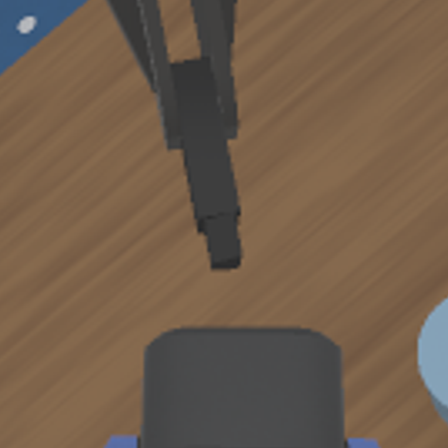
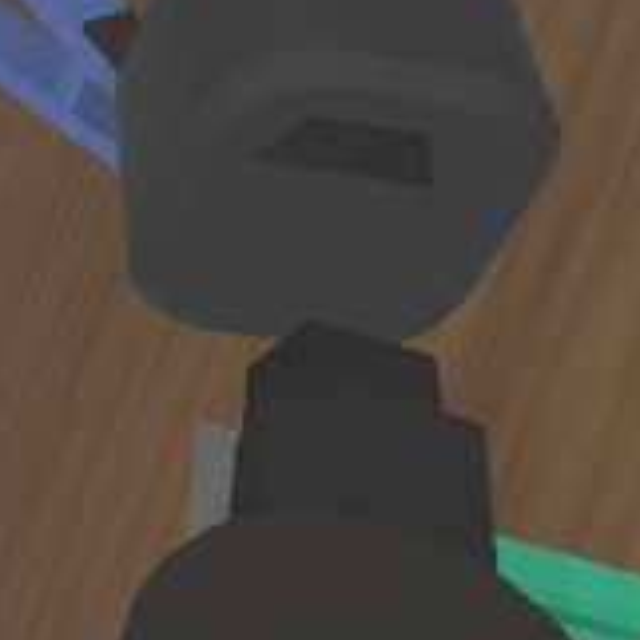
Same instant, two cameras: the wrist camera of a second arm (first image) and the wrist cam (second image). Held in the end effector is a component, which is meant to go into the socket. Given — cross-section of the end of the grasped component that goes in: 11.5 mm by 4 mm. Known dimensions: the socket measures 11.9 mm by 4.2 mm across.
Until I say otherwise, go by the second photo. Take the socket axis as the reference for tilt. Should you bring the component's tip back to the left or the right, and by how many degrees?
The left, 6.9°

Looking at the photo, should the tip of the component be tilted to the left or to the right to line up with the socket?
To the left.

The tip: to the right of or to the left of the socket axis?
Left

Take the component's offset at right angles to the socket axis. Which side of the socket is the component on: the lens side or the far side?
the far side

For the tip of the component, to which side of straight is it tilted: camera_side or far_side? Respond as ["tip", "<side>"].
["tip", "far_side"]

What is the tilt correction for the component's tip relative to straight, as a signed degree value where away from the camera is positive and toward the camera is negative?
-17.1°

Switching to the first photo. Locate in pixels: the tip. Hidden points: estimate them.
x=226, y=264

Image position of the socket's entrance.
x=192, y=348

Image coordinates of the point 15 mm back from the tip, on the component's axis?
x=206, y=158

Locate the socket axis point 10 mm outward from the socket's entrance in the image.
x=193, y=278

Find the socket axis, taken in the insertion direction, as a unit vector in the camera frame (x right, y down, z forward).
[-0.03, 0.92, -0.39]

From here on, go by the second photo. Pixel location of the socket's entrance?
x=356, y=149

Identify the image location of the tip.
x=360, y=363

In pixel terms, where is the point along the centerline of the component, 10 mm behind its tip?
x=359, y=490

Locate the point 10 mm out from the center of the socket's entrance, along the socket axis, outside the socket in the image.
x=385, y=284

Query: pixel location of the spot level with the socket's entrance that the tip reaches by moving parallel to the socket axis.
x=328, y=199

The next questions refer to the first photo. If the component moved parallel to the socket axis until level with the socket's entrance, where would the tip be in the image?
x=226, y=348

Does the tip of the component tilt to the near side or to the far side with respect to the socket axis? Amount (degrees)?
14.4° to the far side

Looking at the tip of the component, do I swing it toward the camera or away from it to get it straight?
Toward
